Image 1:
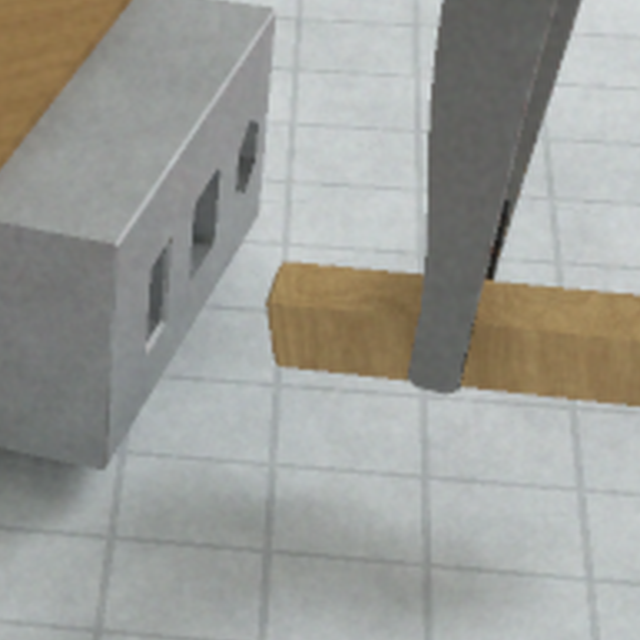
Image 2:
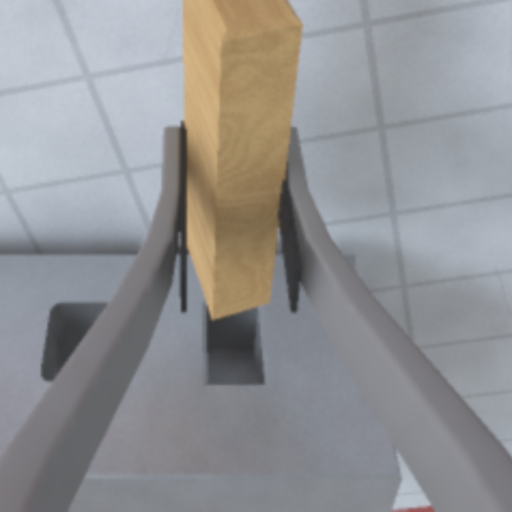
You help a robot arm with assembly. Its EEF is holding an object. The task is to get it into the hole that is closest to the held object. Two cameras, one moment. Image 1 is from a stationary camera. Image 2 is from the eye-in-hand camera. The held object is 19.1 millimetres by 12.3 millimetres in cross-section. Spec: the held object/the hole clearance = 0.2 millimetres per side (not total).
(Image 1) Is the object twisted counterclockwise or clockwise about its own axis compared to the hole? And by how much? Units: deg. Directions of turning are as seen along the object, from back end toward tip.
17 degrees counterclockwise

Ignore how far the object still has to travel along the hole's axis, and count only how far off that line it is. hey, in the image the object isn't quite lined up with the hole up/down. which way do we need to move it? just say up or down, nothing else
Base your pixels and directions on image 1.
down

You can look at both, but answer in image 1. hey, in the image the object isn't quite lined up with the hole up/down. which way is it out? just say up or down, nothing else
up

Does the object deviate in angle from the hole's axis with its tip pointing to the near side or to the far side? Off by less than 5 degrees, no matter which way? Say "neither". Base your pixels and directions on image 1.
neither

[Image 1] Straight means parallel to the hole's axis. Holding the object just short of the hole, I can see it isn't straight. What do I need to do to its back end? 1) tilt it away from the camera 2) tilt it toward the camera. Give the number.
1

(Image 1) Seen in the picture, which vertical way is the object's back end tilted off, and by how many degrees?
Up, 5°

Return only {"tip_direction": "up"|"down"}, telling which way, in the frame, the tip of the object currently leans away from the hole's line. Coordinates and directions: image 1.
{"tip_direction": "down"}

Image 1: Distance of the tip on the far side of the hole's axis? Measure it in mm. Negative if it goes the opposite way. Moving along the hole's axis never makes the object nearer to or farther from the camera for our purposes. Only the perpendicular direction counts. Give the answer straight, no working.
2

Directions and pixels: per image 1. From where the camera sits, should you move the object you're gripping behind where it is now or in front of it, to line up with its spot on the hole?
In front

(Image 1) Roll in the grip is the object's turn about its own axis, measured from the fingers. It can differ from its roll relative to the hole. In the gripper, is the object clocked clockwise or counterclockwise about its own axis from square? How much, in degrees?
17 degrees counterclockwise
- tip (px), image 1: [275, 313]
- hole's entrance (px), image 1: [158, 296]
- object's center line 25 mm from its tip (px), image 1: [395, 326]
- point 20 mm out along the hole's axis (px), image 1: [251, 314]
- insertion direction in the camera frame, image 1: [-0.90, -0.21, 0.37]
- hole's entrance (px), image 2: [234, 340]
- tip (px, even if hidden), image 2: [225, 273]
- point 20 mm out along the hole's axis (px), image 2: [237, 286]
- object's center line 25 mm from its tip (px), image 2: [229, 203]
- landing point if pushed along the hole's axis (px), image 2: [222, 339]
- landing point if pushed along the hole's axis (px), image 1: [162, 291]
